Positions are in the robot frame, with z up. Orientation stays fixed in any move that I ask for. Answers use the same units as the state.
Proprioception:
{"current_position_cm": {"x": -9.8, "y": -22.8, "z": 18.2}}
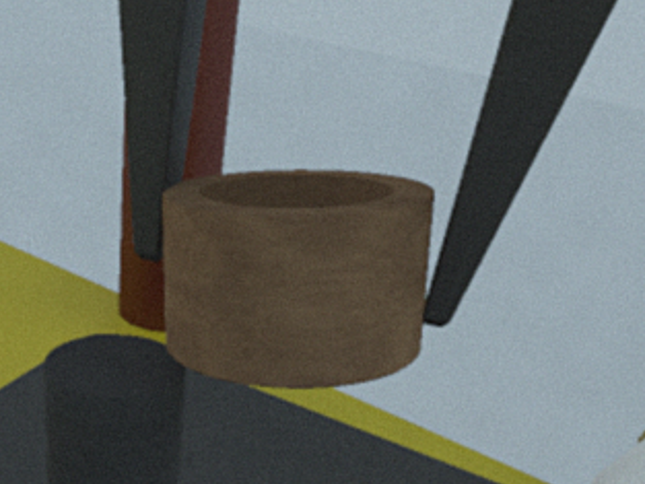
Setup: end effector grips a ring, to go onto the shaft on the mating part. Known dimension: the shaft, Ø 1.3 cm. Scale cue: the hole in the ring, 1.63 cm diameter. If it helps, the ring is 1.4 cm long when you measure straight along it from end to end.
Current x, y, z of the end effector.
{"x": -9.8, "y": -22.8, "z": 18.2}
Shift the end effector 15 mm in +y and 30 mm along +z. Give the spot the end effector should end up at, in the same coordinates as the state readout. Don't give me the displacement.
{"x": -9.8, "y": -21.3, "z": 21.2}
